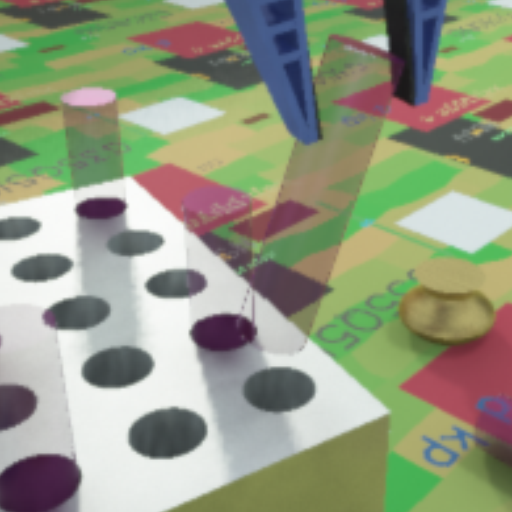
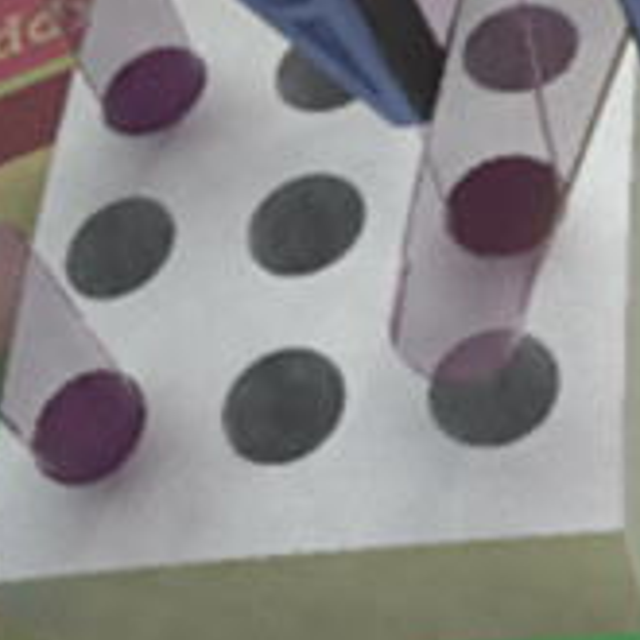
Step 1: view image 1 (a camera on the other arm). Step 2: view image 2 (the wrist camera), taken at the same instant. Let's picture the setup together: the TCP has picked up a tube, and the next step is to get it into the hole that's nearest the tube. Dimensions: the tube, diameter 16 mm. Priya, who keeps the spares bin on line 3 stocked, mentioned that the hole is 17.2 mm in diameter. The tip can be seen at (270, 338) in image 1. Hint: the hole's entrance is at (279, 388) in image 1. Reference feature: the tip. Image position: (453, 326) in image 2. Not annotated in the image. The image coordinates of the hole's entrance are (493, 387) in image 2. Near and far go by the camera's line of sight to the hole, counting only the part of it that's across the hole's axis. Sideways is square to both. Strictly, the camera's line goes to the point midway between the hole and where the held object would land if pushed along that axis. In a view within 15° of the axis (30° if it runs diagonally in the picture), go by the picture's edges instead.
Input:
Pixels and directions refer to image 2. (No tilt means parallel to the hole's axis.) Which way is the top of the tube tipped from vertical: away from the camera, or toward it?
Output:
toward

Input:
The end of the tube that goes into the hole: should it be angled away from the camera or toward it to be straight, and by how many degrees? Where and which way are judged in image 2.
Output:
Toward the camera, 9.7°

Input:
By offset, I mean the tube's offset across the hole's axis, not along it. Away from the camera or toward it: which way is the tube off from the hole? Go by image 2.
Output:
away

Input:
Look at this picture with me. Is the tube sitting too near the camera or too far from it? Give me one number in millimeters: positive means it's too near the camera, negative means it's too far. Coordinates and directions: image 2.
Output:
-1 mm

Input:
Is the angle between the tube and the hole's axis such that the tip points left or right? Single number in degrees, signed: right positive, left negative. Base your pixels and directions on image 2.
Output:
-16.2
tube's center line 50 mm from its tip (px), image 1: (340, 128)
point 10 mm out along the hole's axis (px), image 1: (279, 353)
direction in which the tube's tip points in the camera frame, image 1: [-0.32, 0.89, 0.32]
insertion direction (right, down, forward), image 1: [-0.03, 0.88, 0.47]
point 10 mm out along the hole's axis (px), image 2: (478, 347)
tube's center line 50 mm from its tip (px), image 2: (524, 77)
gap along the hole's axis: 15 mm
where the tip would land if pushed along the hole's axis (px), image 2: (477, 387)
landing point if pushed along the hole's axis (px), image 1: (271, 391)

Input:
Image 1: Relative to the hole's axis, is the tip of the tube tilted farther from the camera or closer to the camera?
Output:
closer

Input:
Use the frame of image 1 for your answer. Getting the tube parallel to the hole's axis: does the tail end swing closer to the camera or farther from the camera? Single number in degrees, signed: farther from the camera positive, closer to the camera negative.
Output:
-6.8
